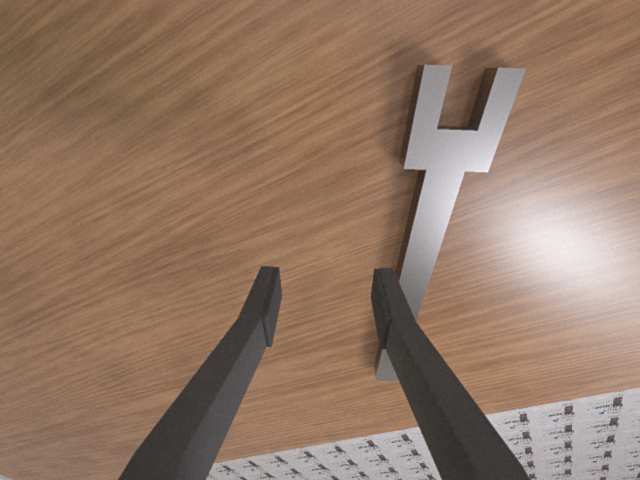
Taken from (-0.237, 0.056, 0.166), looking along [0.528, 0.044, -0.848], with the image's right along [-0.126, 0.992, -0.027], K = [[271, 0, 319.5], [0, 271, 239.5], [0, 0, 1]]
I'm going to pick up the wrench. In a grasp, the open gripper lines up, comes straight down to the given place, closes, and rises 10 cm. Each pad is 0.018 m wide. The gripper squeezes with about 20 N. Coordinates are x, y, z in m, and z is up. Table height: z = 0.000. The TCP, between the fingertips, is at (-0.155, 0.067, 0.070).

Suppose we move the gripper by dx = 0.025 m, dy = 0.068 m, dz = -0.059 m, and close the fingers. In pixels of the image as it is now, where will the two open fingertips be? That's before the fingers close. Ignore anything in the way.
(387, 264) and (448, 265)

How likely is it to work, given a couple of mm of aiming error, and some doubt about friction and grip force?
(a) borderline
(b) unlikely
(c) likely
a
